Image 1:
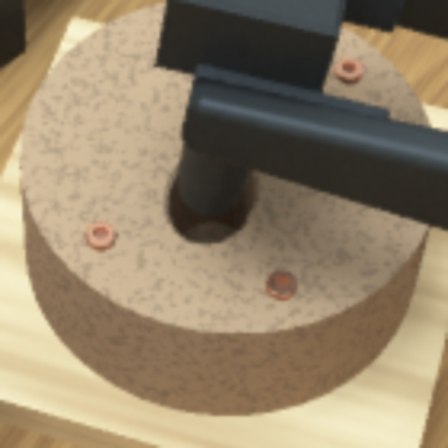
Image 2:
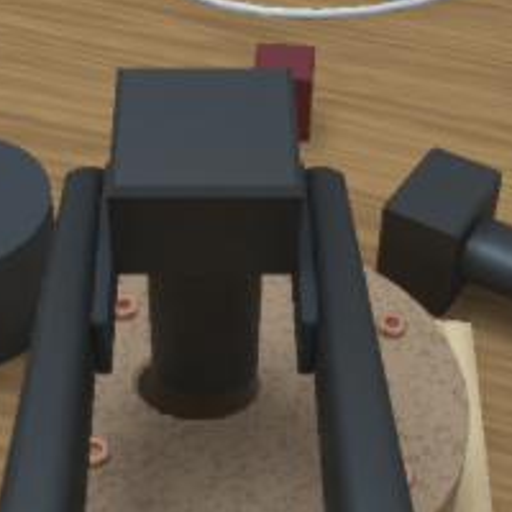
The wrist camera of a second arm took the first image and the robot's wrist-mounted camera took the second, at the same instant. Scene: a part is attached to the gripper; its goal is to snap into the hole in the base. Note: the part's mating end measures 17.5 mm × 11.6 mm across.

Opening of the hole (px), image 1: (211,193)
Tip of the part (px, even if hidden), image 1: (212,175)
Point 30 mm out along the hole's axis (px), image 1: (221,80)
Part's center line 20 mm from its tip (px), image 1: (230,102)
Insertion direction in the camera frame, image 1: [0.00, 0.62, 0.78]
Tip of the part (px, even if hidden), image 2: (204,368)
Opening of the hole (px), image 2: (196,382)
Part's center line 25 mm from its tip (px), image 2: (204,271)
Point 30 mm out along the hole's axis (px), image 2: (193,251)
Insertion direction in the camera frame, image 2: [0.01, 0.79, 0.62]
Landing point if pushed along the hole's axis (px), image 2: (204,380)
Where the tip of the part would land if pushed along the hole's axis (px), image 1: (211,186)

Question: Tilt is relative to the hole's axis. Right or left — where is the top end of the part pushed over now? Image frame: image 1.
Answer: It is pushed over to the right.

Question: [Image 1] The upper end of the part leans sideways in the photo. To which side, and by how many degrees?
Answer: Right, 6°

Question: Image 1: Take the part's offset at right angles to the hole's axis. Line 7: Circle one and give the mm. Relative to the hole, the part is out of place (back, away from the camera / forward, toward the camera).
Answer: Back, away from the camera, 1.5 mm

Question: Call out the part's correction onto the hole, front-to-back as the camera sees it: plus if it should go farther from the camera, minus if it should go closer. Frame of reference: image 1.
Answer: -1.5 mm

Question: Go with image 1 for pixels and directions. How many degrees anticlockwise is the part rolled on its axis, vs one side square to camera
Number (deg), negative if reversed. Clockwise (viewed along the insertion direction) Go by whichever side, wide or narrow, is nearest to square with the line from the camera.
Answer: +1

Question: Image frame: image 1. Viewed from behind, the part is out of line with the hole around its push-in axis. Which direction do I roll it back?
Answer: Clockwise

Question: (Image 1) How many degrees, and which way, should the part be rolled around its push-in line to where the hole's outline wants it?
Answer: 6° clockwise.
